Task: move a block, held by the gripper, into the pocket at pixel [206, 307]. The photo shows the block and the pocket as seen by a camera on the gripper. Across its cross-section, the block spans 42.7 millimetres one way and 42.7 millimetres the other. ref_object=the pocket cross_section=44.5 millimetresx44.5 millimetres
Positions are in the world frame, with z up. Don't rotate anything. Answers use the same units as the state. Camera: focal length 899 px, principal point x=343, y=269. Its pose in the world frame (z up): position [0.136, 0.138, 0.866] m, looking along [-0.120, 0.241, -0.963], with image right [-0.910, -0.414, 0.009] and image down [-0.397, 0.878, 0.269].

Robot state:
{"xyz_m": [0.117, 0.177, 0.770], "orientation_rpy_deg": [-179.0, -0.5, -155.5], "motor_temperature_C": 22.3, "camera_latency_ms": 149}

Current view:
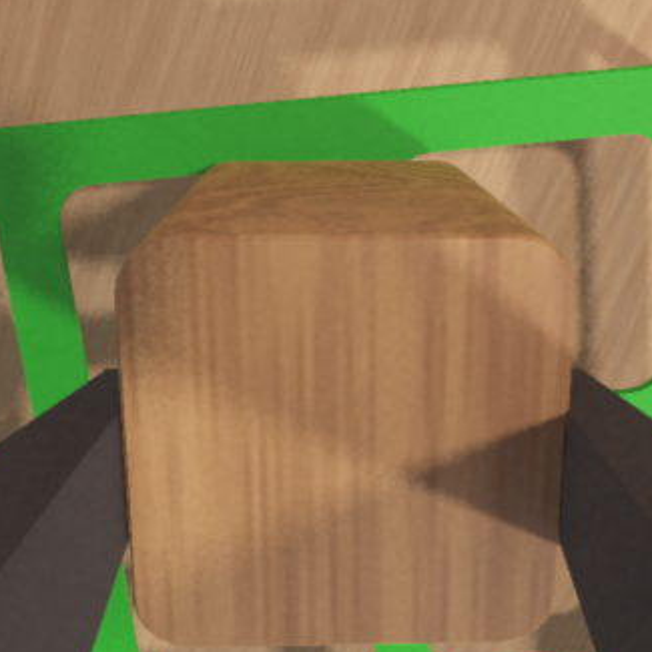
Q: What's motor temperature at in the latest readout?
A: 22.3 C
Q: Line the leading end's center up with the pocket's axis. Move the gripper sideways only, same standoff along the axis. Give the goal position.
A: [0.135, 0.190, 0.770]
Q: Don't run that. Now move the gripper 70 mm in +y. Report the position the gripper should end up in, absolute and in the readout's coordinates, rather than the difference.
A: [0.117, 0.247, 0.770]
